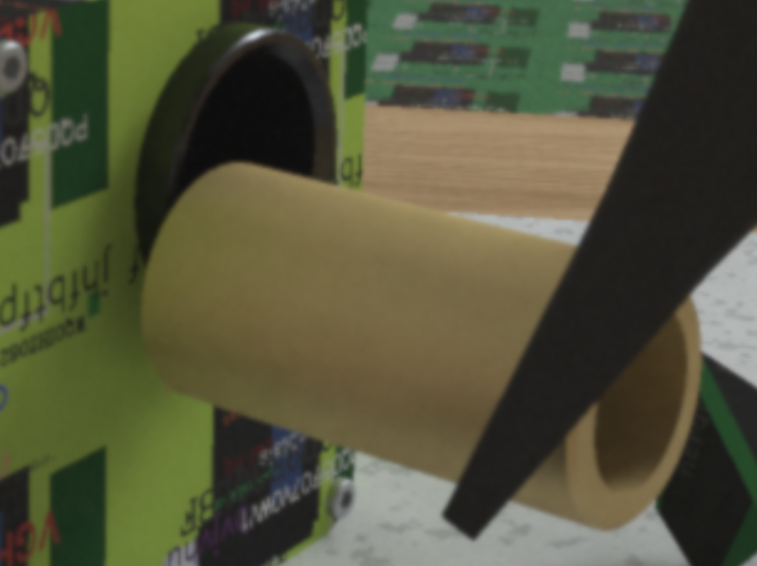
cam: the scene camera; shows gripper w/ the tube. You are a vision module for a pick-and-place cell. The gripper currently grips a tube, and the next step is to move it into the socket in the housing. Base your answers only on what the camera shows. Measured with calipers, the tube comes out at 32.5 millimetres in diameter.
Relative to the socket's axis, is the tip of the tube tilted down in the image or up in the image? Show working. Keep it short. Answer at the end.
Tip at [219, 279]
50 mm back along its center line: [528, 367]
If it were straight, that would be at [539, 358]
The difference has a component of 11.0 px down in the image
At about 8.07 px/mm, that's 11.0 / 8.07 = 1.4 mm
Its back end leans asin(1.4 / 50) = 2° that way, so its tip points up in the image
Answer: up
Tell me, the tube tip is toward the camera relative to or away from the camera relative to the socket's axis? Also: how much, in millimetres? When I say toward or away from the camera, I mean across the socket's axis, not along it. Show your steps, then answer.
Tip at [219, 279], socket at [258, 174]
Gap along the axis ≈ 3.7 mm
Pushed straight in, it lands at [198, 274]
Its miss has a component of 36.0 px toward the camera
Scale that way ≈ 3.95 px/mm
Offset = 36.0 / 3.95 = 9.1 mm
Answer: toward, 9.1 mm
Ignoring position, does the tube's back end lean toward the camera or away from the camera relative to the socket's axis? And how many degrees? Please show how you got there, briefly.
Tip at [219, 279]
50 mm back along its center line: [528, 367]
If it were straight, that would be at [539, 358]
The difference has a component of 8.6 px toward the camera
At about 3.47 px/mm, that's 8.6 / 3.47 = 2.5 mm
Its back end leans asin(2.5 / 50) = 3° that way, so its tip points away from the camera
Answer: toward, 3°
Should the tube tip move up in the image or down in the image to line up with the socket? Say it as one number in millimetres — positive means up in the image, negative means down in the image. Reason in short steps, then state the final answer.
Tip at [219, 279], socket at [258, 174]
Gap along the axis ≈ 3.7 mm
Pushed straight in, it lands at [198, 274]
Its miss has a component of 110.9 px down in the image
Scale that way ≈ 7.19 px/mm
Offset = 110.9 / 7.19 = 15.4 mm
Answer: 15.4
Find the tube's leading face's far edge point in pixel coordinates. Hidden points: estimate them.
[285, 292]
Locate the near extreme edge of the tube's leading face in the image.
[147, 265]
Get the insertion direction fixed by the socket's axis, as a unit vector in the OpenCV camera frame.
[-0.84, -0.11, 0.52]
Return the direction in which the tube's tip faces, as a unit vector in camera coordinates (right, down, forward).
[-0.81, -0.13, 0.57]
